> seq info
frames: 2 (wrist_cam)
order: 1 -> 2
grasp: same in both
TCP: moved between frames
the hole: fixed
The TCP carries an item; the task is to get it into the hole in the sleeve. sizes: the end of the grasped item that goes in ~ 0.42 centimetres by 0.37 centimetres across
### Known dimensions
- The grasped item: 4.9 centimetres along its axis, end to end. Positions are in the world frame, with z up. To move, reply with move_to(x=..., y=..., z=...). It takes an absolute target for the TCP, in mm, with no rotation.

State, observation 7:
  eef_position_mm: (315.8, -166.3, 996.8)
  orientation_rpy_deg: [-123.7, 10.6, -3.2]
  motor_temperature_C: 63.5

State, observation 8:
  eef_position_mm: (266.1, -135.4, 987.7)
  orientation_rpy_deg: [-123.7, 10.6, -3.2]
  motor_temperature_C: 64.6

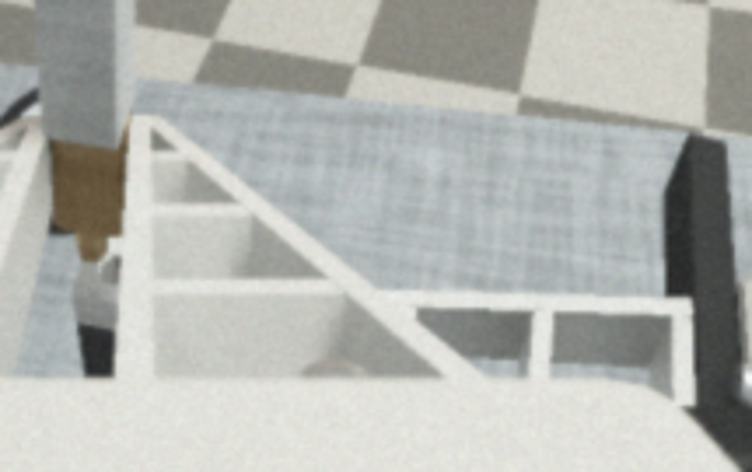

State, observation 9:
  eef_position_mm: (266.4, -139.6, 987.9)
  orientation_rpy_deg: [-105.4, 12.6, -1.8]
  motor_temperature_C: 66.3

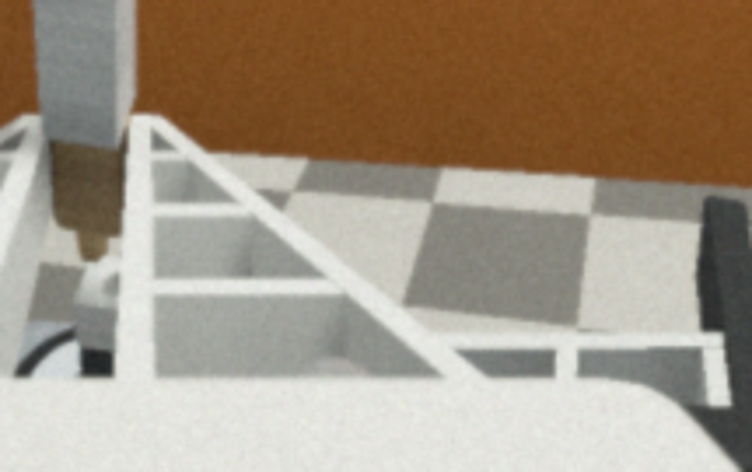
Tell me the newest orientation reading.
[-105.4, 12.6, -1.8]
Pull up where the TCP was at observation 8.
(266.1, -135.4, 987.7)
